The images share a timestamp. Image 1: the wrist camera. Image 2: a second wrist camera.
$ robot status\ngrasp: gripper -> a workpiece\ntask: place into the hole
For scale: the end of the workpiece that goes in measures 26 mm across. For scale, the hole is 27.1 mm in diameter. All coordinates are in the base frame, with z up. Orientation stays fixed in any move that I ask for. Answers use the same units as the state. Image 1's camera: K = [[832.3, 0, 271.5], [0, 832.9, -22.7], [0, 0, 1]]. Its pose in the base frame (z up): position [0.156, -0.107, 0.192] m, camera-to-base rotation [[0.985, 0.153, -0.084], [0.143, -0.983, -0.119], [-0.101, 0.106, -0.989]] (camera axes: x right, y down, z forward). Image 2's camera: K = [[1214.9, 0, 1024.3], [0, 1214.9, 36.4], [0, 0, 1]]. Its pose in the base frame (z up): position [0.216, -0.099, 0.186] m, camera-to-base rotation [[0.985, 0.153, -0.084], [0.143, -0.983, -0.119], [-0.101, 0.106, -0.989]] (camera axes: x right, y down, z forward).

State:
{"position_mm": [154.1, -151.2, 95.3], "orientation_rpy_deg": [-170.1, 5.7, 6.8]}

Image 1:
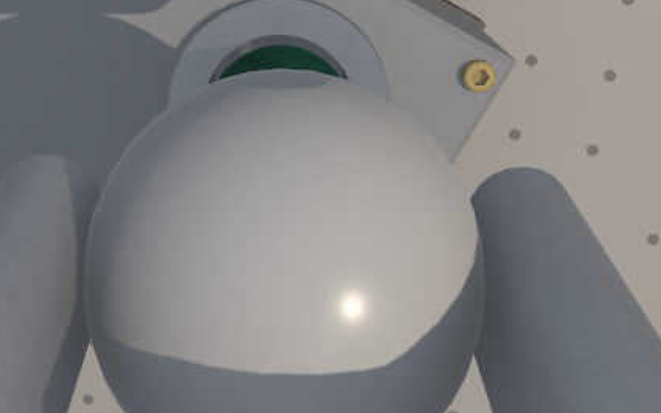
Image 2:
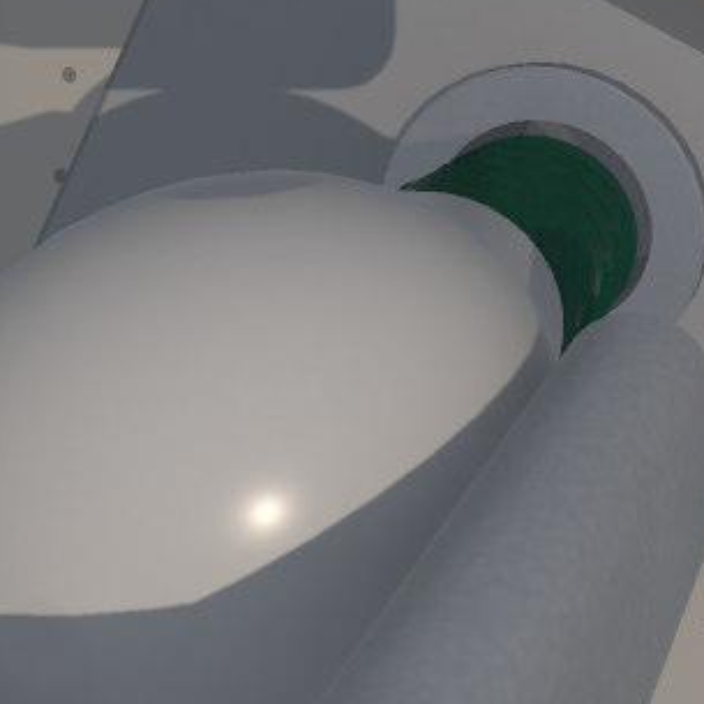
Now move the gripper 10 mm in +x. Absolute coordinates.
[164.1, -151.2, 95.3]
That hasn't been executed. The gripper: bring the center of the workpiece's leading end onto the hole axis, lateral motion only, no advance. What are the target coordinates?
[154.0, -151.1, 95.3]
